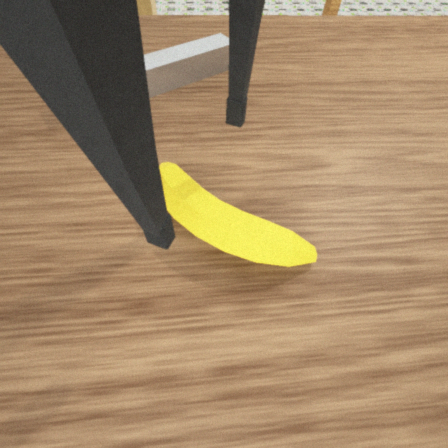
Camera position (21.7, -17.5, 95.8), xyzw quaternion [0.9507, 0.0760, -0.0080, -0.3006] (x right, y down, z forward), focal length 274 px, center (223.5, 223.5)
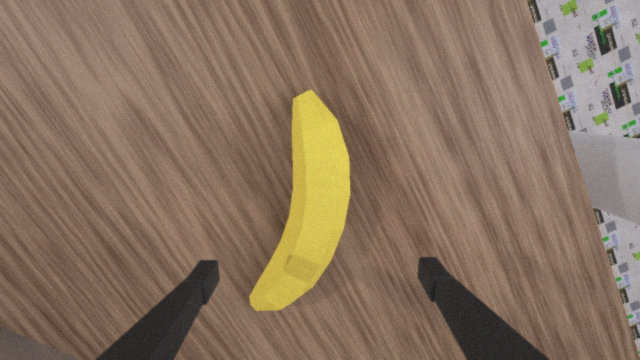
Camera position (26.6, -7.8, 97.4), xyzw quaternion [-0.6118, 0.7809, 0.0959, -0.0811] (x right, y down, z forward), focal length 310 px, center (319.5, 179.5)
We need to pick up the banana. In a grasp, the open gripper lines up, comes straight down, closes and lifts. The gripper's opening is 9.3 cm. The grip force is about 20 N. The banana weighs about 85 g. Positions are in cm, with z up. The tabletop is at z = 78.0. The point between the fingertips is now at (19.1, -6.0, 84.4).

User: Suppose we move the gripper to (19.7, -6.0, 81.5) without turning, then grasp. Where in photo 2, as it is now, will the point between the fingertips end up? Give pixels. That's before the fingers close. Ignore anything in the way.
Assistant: (316, 232)

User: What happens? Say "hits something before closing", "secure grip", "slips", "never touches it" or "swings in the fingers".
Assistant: never touches it

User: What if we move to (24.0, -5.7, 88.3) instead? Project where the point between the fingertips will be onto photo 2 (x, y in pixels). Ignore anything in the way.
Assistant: (274, 200)
